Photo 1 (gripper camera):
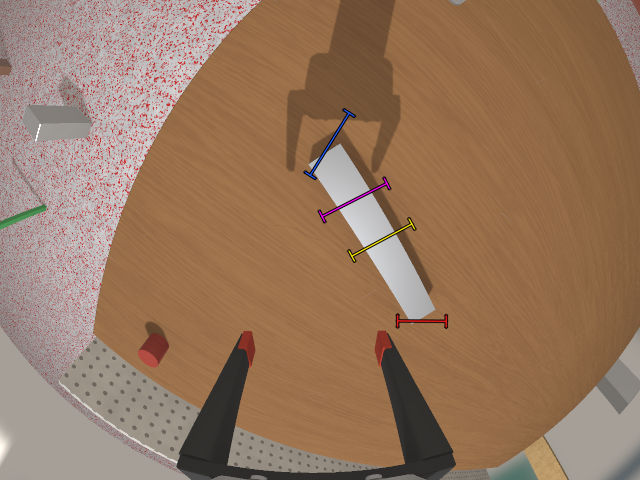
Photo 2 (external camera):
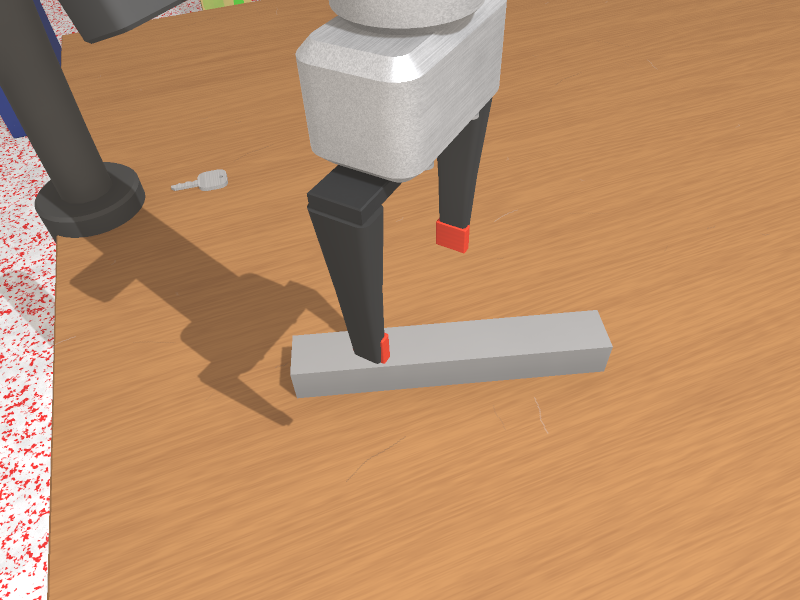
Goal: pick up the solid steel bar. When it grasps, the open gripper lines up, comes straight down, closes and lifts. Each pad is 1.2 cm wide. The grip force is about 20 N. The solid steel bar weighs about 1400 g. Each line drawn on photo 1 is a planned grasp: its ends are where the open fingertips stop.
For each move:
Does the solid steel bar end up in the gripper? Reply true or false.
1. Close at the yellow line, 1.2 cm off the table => true
